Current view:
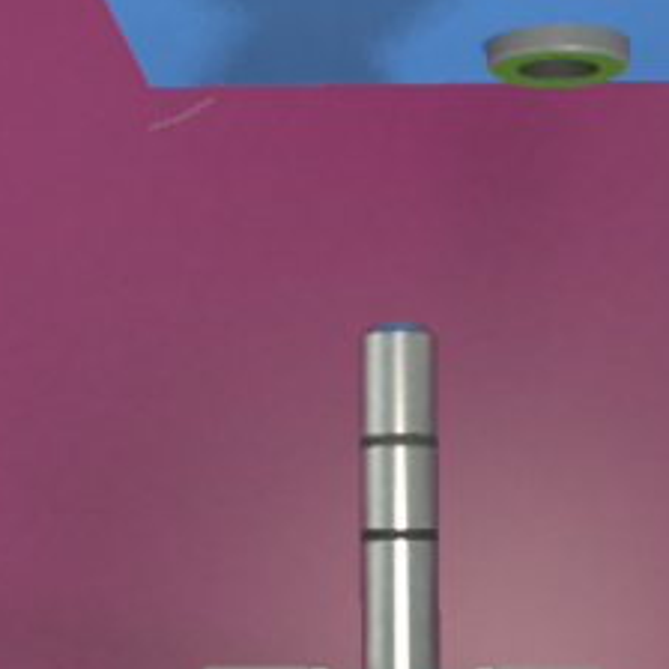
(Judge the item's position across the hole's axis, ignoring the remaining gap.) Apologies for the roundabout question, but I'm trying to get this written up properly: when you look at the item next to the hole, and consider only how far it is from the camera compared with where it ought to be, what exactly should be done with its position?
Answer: Move it farther from the camera
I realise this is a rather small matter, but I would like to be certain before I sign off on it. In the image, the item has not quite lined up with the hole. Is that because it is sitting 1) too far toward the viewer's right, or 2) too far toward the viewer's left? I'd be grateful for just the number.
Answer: 2
